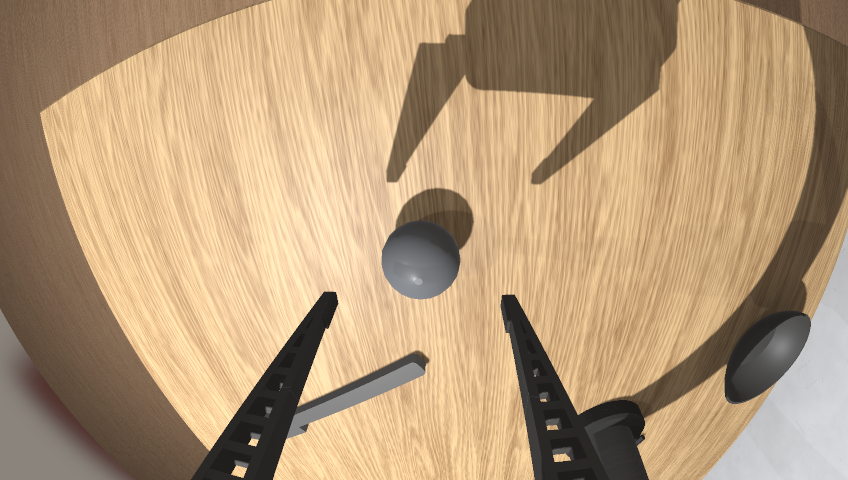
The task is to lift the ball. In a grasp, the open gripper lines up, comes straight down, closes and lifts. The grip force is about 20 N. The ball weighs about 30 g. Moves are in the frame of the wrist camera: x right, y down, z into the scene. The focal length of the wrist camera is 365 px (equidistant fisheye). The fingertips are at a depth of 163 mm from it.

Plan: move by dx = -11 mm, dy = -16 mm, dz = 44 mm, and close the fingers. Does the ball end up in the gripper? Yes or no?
Yes

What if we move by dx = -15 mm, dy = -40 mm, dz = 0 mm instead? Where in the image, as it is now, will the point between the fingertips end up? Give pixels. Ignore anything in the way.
(385, 210)

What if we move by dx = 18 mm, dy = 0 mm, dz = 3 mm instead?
(456, 298)
